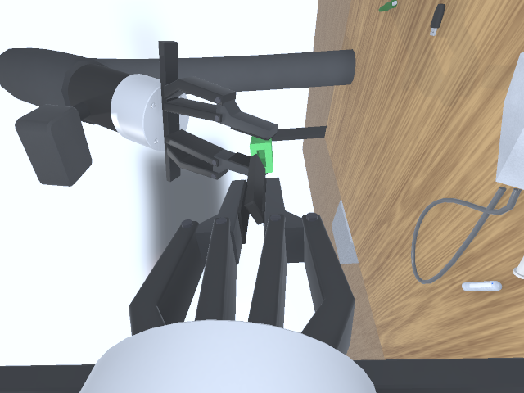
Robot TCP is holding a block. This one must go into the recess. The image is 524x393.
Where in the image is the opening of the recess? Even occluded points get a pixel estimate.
[261, 158]
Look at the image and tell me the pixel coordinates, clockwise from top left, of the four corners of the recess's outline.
[256, 150], [264, 149], [266, 167], [258, 167]
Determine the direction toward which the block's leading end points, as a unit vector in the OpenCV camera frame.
[0.00, -0.46, 0.89]
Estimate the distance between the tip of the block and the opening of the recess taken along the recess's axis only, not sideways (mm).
11
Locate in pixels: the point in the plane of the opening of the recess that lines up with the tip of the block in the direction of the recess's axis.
[258, 157]
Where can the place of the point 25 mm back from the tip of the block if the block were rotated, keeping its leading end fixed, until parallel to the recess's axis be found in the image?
[256, 175]
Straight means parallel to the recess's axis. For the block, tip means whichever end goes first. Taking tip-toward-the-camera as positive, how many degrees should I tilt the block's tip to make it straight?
2 degrees
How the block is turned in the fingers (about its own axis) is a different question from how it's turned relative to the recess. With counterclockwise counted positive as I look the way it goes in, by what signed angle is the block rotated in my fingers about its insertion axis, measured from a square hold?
24°
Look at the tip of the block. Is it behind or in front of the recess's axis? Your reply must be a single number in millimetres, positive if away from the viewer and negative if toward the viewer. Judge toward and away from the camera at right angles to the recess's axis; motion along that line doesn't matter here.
-1
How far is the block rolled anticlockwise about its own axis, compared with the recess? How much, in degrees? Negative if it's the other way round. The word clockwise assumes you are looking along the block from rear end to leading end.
24
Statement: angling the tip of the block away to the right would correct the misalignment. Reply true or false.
true
